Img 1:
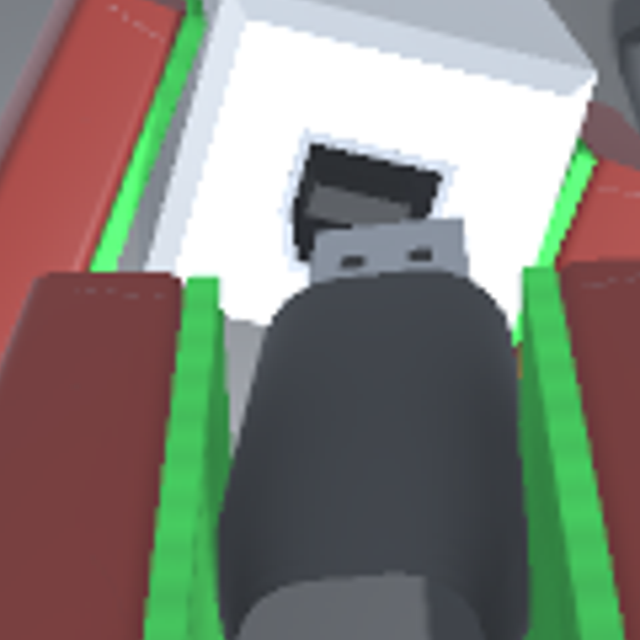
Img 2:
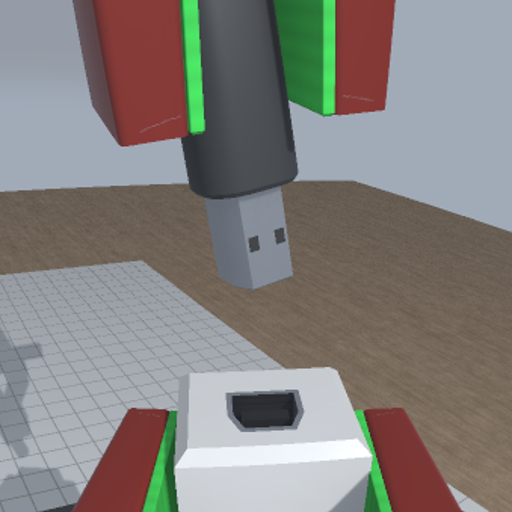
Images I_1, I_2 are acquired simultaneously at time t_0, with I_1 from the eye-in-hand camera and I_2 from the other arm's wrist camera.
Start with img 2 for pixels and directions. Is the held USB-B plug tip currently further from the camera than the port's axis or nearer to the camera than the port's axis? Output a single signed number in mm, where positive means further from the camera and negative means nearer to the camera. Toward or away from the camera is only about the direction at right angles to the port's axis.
3
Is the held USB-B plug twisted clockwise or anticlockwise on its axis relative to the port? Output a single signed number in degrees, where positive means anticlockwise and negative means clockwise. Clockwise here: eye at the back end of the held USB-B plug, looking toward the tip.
23.8
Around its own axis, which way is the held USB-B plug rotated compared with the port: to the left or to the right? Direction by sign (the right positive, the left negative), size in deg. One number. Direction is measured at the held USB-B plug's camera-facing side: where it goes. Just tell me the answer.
23.8
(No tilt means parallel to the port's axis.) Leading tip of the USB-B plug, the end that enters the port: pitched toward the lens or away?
Away
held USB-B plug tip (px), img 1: x=398, y=283
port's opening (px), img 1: x=360, y=215
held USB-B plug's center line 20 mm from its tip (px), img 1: x=384, y=440
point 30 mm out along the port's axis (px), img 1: x=420, y=427
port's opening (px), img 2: x=265, y=410
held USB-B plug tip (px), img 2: x=259, y=275
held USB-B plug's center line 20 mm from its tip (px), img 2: x=234, y=118
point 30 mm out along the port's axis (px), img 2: x=266, y=190
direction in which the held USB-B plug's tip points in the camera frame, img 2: [0.15, 0.93, 0.34]
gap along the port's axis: 18 mm
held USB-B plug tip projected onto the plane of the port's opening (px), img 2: x=259, y=398
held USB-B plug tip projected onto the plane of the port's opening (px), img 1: x=364, y=171
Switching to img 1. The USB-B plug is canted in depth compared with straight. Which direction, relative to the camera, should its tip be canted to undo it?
Toward the camera
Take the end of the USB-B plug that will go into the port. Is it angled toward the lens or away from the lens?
Away from the lens
